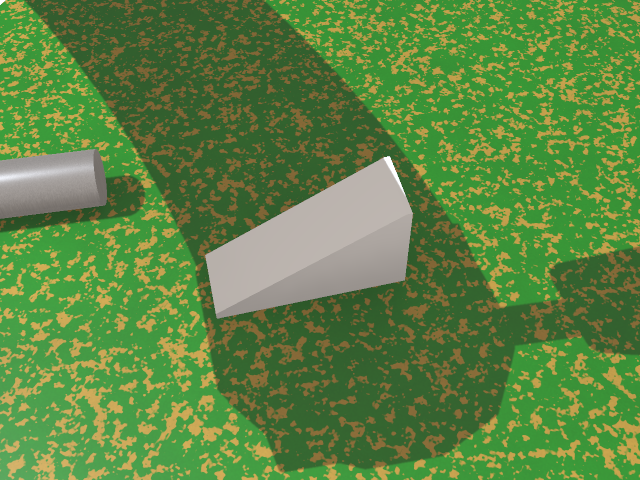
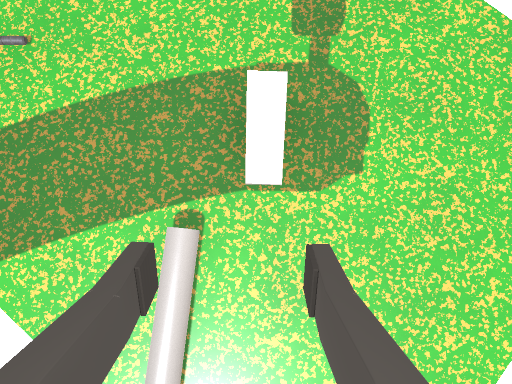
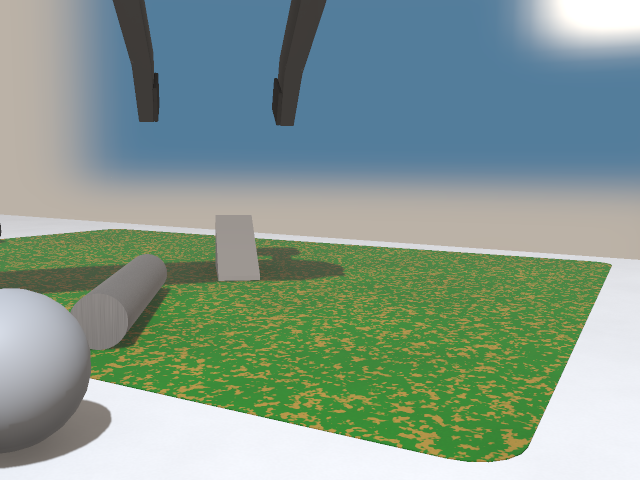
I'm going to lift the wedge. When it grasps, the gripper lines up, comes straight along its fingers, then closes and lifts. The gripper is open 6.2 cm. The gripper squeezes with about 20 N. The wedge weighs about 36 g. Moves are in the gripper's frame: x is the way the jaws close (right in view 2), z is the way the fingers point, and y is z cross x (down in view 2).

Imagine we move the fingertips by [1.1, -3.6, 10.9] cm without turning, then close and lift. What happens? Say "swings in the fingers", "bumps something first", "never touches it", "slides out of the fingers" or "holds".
never touches it

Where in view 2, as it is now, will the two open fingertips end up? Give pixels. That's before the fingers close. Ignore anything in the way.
[213, 130] and [303, 131]
